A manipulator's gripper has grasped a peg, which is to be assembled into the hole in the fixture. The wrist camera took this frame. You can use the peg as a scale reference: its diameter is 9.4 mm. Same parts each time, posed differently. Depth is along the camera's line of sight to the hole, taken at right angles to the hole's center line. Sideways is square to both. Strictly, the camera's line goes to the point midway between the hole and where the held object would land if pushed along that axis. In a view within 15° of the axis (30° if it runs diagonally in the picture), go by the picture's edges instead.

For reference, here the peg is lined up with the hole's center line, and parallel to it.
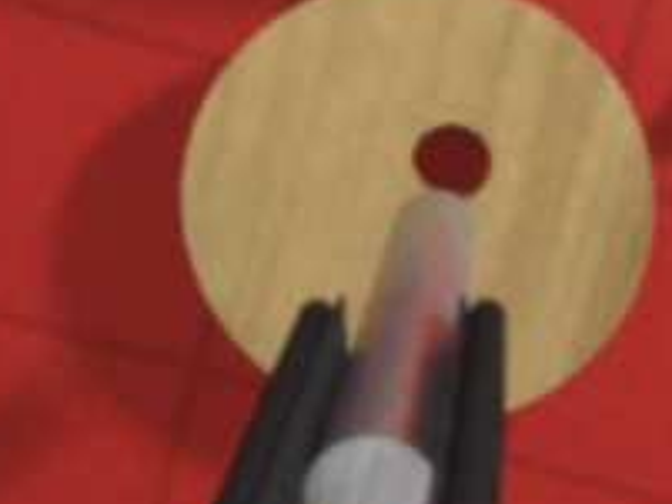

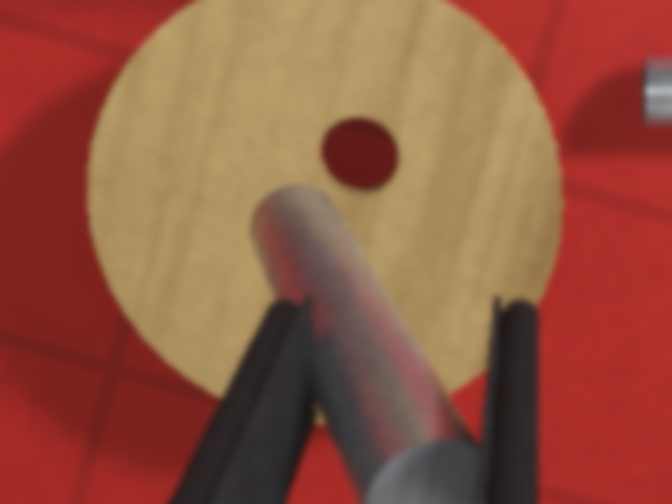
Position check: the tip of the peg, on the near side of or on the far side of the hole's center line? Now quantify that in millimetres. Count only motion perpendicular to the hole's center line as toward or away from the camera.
far side, 1.6 mm
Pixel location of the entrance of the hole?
(358, 156)
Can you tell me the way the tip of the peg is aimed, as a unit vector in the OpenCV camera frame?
[-0.34, -0.24, 0.91]

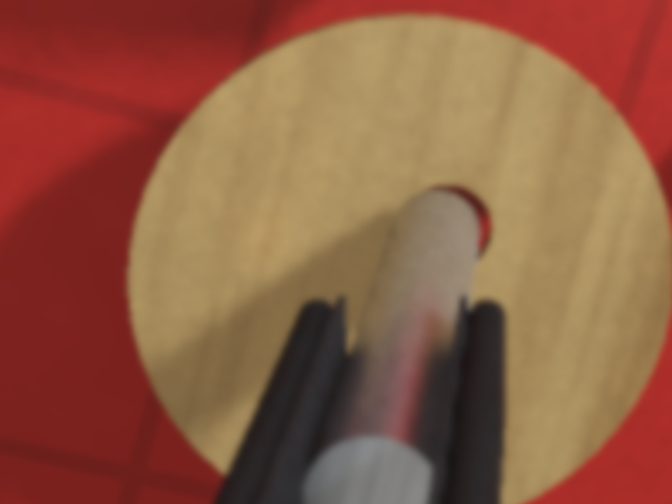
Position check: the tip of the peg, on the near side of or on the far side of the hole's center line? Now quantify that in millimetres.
near side, 0.9 mm
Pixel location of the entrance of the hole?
(446, 229)
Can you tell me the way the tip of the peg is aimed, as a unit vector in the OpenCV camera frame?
[0.00, -0.21, 0.98]

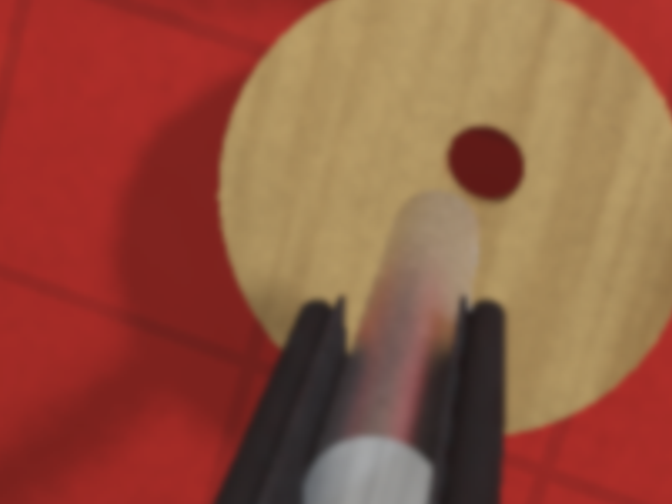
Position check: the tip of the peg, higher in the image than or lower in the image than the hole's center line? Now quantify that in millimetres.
lower, 1.4 mm
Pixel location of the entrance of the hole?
(483, 165)
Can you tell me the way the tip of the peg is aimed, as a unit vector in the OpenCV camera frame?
[0.00, -0.21, 0.98]

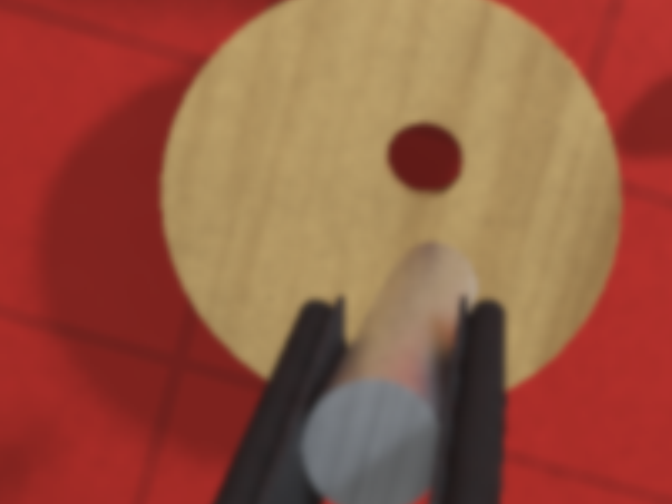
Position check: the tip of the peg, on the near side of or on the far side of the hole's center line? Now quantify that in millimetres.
far side, 3.6 mm
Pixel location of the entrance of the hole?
(424, 160)
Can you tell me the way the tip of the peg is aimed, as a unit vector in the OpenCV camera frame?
[-0.01, -0.04, 1.00]
